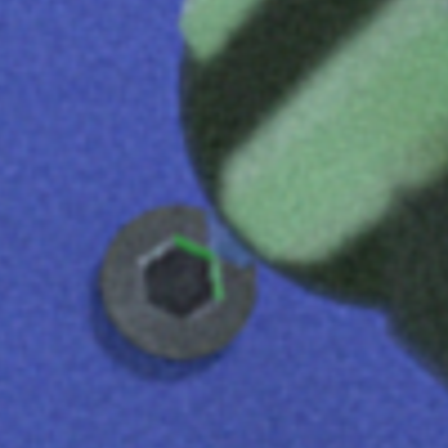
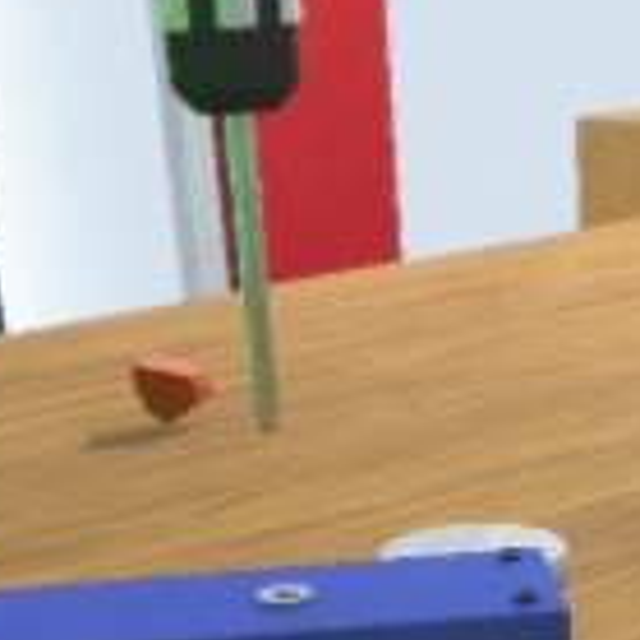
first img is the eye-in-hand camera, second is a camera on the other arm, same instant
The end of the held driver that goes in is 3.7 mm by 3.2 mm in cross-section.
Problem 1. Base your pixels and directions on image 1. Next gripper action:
It's lined up and straight, so guide it straight in.
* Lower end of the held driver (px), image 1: [240, 231]
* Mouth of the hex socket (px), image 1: [179, 281]
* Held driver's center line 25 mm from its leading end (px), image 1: [321, 161]
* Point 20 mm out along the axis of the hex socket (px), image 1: [229, 238]
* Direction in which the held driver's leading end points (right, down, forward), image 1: [0.09, 0.15, 0.98]
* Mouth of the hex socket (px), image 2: [285, 593]
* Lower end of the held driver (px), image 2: [269, 430]
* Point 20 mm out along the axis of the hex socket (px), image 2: [271, 455]
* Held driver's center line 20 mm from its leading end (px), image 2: [254, 279]
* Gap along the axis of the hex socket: 23.6 mm
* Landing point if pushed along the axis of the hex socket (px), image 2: [285, 593]
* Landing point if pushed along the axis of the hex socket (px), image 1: [180, 282]
